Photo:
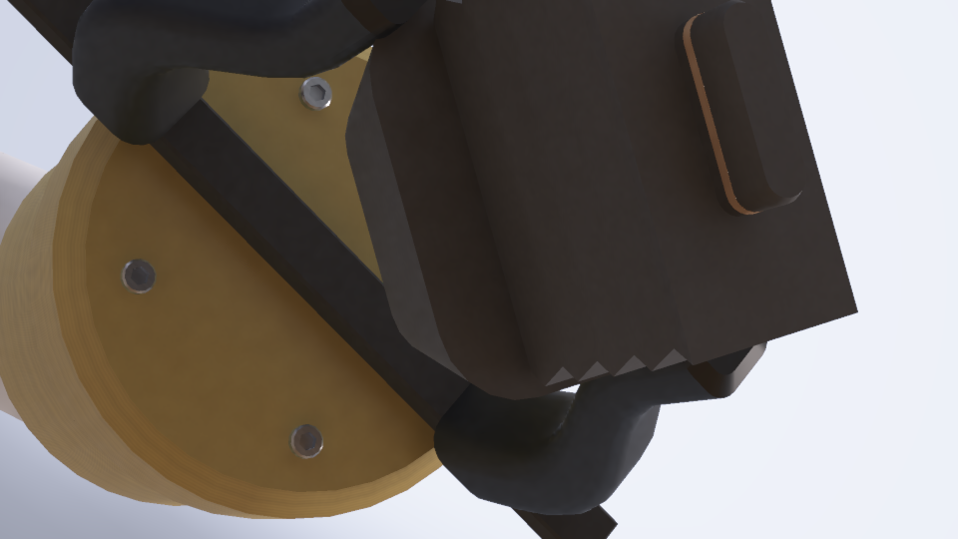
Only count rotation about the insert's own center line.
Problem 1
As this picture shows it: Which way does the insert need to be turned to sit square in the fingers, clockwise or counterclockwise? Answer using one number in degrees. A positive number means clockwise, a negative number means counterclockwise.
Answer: -30.8
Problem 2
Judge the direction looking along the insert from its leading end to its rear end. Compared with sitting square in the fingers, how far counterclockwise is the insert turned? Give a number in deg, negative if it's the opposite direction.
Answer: -30.8
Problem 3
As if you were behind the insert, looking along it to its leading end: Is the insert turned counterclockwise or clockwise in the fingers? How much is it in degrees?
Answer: 30.8° counterclockwise
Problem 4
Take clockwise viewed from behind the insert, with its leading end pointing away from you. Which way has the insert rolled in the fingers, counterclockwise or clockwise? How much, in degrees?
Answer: 30.8° counterclockwise
